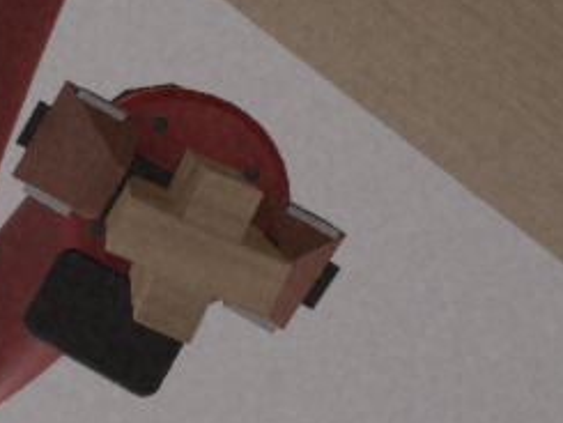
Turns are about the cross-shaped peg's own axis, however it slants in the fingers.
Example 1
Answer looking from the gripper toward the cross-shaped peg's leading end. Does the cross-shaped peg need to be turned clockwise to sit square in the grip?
No
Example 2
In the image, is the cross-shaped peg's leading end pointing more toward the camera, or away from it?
Toward
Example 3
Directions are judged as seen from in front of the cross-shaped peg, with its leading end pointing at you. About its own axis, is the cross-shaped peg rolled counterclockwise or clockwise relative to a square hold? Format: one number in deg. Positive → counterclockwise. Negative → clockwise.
6
